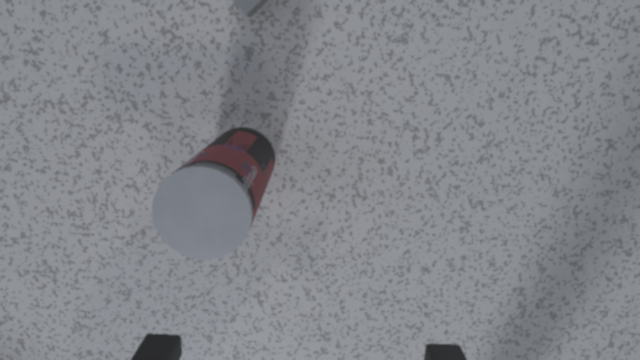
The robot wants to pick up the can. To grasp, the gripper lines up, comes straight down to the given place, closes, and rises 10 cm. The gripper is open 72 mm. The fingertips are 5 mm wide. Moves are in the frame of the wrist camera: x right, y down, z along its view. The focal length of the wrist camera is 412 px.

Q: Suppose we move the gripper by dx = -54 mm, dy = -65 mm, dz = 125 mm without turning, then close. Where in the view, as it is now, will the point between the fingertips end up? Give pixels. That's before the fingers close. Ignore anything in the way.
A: [222, 155]

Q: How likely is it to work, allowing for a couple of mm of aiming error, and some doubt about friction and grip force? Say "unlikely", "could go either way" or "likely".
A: unlikely

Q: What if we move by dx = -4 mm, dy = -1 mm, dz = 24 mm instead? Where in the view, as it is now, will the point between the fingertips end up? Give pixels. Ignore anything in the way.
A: [296, 317]

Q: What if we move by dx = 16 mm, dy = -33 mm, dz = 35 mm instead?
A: [350, 225]

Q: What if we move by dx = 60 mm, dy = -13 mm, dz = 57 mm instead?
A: [446, 266]
